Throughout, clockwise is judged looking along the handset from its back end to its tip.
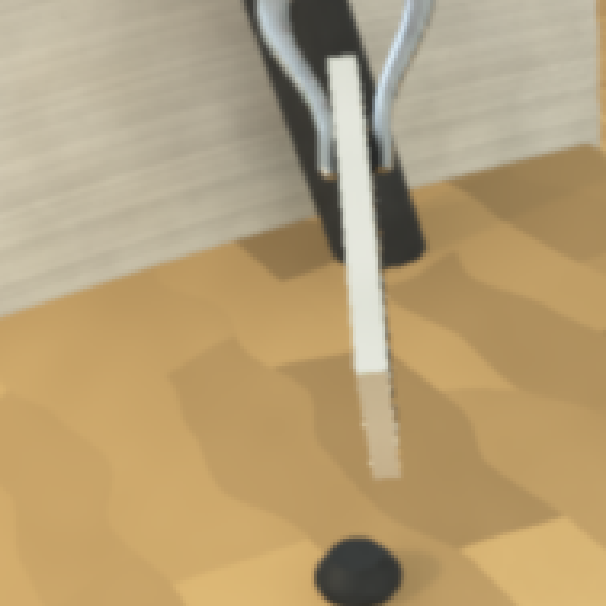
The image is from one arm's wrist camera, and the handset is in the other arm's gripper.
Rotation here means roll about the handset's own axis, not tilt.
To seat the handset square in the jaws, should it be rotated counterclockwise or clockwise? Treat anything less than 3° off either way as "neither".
clockwise
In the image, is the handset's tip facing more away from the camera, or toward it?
toward
